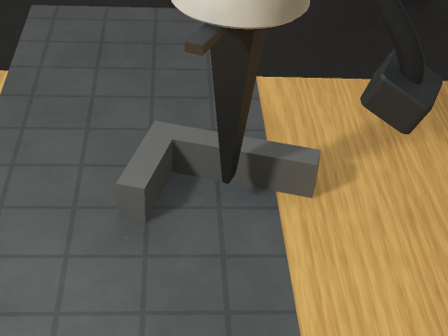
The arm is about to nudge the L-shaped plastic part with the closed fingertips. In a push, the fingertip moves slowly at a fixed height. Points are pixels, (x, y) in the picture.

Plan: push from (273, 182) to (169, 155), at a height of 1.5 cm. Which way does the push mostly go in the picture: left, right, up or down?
left

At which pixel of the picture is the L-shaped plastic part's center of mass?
(204, 164)

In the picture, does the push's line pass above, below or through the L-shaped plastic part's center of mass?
Through it

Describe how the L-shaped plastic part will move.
It slides along with almost no turn.
